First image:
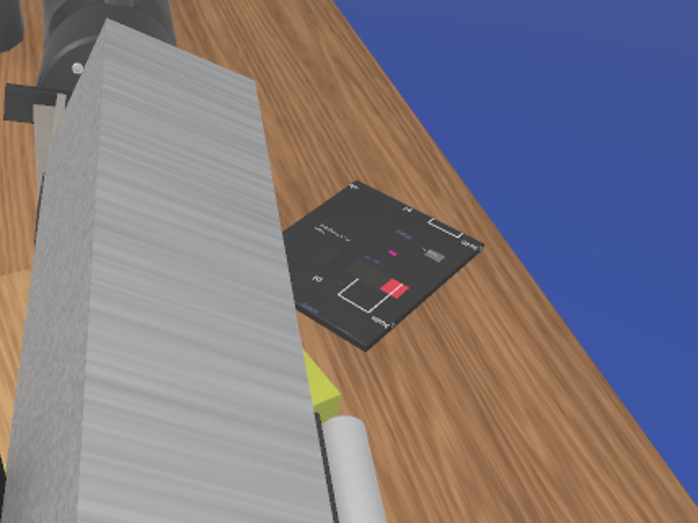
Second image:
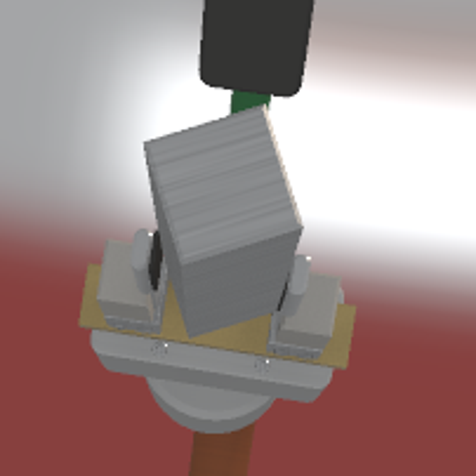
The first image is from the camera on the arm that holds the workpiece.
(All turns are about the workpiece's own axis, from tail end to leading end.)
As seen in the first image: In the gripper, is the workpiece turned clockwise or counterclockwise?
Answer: Clockwise
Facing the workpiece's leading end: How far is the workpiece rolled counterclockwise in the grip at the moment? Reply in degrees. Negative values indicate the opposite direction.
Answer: +26
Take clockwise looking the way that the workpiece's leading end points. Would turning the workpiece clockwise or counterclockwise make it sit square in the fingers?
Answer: Counterclockwise
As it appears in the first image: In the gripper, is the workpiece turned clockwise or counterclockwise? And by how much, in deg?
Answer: Clockwise, 26°
